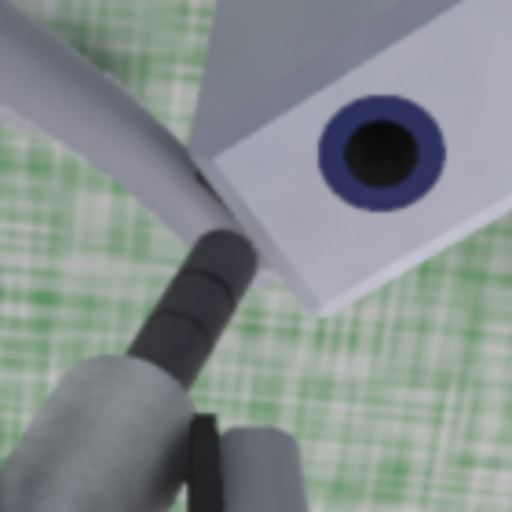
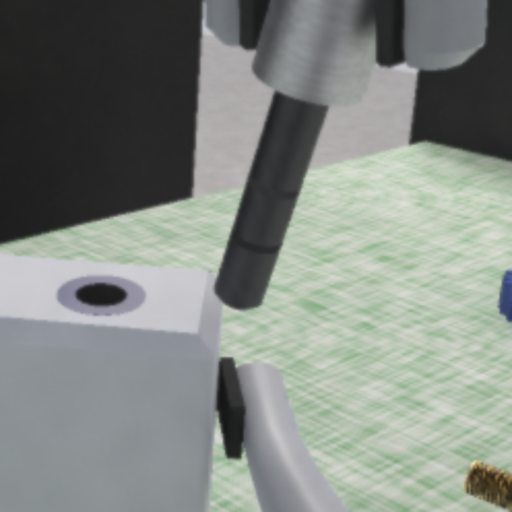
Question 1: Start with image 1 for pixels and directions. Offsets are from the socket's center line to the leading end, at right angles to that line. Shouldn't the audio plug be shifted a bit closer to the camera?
Yes
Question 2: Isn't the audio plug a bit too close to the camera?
No
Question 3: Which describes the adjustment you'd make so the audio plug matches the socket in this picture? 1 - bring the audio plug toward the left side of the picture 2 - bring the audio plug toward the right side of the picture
2
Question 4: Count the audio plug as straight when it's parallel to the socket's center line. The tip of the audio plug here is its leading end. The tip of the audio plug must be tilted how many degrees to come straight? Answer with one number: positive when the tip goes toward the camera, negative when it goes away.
-3°
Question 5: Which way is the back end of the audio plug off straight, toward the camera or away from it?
Away from the camera, by 3°.
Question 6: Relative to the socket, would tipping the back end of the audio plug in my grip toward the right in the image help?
Yes
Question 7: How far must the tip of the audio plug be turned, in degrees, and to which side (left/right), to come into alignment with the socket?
12 degrees, left
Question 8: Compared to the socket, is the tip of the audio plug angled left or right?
Right.
